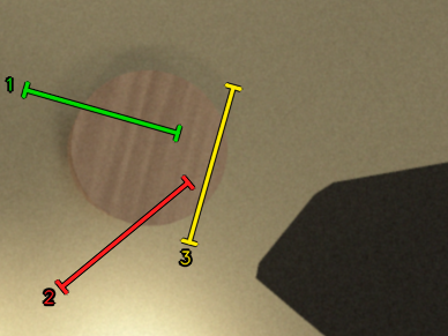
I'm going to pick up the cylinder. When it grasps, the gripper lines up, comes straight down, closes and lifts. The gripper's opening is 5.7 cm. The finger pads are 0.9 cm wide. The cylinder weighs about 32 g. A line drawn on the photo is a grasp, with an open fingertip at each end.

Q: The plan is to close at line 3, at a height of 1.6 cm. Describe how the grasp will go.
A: A finger catches its edge, and pushes it aside.
